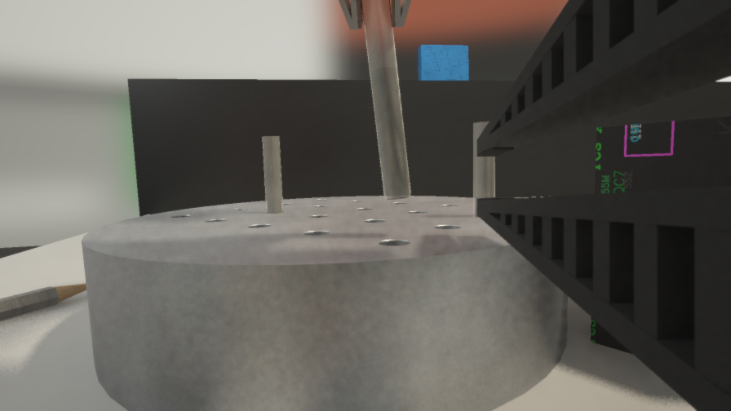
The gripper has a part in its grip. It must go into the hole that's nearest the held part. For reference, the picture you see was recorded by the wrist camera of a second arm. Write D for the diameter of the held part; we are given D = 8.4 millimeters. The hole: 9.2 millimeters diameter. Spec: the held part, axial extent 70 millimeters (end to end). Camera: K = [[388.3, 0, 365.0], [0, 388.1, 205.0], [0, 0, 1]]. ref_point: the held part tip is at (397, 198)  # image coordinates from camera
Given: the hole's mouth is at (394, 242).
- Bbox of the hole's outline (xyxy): [378, 239, 410, 245]
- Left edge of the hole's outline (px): (378, 242)
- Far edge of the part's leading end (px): (397, 196)
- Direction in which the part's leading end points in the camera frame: [0.12, 0.99, 0.11]
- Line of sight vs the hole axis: 78.7°
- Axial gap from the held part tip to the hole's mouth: 11.9 mm

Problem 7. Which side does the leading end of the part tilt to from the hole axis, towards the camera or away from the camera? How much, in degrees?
Away, 1.2°

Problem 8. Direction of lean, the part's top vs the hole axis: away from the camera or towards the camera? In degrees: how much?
Towards, 1.2°

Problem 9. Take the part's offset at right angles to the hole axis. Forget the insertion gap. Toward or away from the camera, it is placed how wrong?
Too far away from the camera

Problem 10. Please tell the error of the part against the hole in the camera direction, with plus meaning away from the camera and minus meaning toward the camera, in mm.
+11.1 mm

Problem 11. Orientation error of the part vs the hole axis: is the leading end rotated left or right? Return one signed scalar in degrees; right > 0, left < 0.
5.2

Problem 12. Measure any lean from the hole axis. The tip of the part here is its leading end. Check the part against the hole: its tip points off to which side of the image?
Right

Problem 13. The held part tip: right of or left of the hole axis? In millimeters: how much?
Right, 1.4 mm

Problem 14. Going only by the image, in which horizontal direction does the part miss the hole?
Rightward
